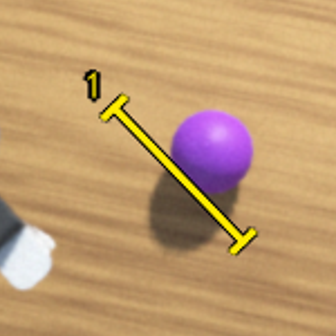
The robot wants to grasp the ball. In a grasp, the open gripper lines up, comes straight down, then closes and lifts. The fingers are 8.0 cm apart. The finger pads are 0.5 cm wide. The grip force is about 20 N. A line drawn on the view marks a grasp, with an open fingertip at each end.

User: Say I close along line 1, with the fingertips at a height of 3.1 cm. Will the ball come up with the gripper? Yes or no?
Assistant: No
